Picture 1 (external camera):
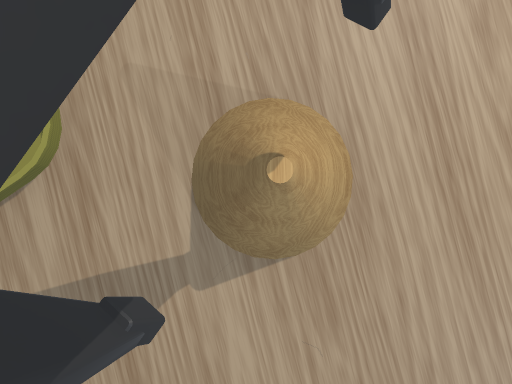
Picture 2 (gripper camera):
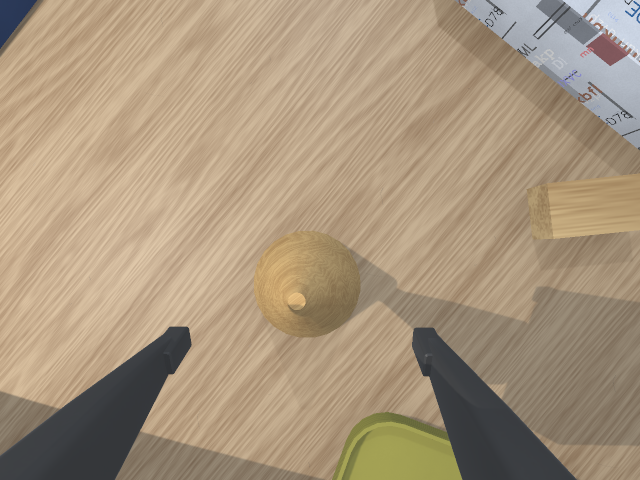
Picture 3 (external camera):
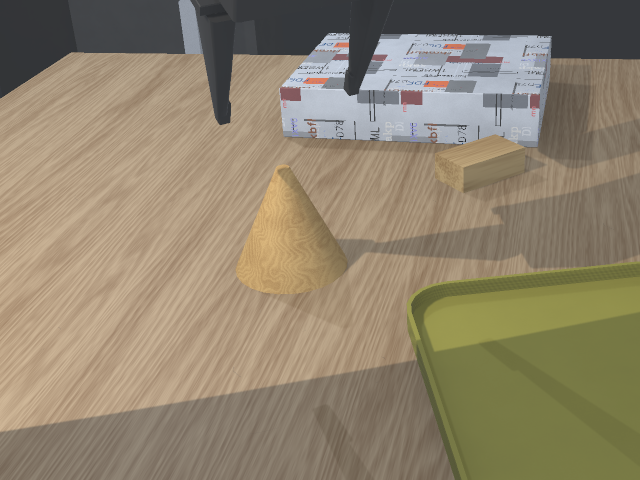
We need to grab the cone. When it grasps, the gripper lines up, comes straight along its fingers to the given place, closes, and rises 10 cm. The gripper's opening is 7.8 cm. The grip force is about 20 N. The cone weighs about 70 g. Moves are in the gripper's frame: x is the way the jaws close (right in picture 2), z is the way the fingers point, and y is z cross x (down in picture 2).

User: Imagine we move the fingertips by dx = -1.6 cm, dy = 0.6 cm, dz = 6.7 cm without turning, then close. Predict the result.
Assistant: It slips out as the fingers close.

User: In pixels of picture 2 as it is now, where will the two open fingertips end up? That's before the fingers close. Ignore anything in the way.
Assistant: [211, 272] and [352, 272]

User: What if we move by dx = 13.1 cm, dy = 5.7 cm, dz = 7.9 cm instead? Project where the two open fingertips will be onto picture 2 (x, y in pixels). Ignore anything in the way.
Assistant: [458, 339] and [585, 339]

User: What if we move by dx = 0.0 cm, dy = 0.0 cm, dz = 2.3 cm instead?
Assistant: [212, 302] and [398, 303]

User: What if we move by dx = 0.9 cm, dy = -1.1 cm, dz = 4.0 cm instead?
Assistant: [242, 263] and [413, 263]

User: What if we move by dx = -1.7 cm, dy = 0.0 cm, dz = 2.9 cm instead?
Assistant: [178, 295] and [356, 296]

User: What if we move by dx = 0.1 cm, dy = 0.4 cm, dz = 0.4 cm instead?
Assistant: [198, 339] and [410, 340]

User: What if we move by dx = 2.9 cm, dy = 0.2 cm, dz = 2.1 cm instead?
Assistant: [280, 310] and [471, 310]

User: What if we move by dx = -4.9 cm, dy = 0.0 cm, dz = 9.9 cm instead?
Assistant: [175, 243] and [296, 242]
